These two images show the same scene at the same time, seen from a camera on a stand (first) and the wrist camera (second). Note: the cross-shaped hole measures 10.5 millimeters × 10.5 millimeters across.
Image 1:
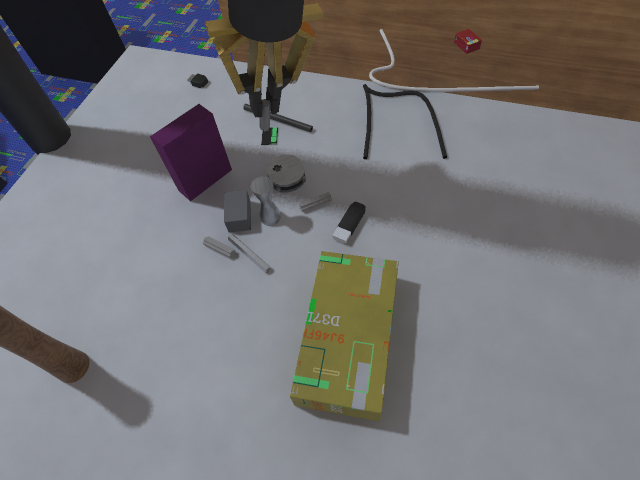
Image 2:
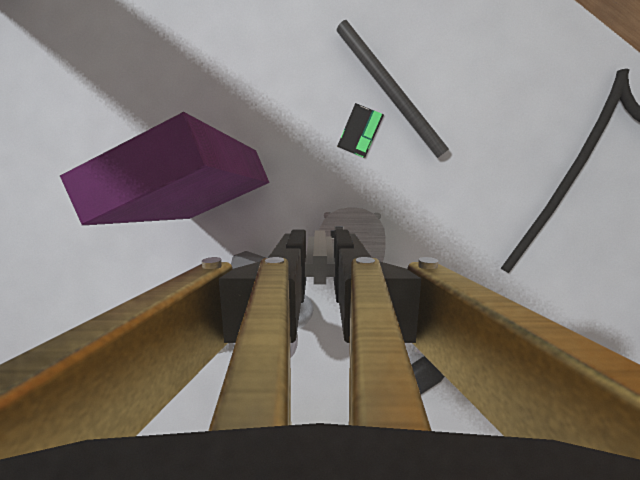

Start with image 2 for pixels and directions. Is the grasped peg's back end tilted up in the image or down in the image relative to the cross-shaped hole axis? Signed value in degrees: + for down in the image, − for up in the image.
9
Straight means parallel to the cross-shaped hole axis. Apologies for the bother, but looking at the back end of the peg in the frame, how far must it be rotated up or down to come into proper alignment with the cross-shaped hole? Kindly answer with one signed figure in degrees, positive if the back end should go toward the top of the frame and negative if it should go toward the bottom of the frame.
+9°
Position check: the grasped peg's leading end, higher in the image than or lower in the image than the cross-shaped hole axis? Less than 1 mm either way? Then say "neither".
Higher
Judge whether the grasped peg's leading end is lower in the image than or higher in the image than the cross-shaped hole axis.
Higher
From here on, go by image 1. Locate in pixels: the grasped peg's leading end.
(264, 127)
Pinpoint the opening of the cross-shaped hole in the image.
(277, 168)
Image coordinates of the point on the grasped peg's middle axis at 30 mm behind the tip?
(265, 108)
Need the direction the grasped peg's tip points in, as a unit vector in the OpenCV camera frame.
[-0.12, 0.44, 0.89]
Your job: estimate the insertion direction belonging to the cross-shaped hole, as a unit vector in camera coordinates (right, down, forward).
[0.06, 0.53, 0.85]
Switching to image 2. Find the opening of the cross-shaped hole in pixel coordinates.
(338, 234)
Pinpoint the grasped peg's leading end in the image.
(320, 241)
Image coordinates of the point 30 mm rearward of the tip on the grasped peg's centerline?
(320, 263)
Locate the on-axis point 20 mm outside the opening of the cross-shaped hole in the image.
(336, 237)
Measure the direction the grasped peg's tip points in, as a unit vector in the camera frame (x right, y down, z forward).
[0.00, -0.26, 0.97]
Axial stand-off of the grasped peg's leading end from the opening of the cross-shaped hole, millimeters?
66.4 mm
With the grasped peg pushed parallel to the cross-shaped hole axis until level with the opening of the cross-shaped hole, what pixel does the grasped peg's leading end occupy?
(333, 231)
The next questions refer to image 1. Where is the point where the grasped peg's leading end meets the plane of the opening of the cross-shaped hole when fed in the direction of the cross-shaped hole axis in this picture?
(273, 167)
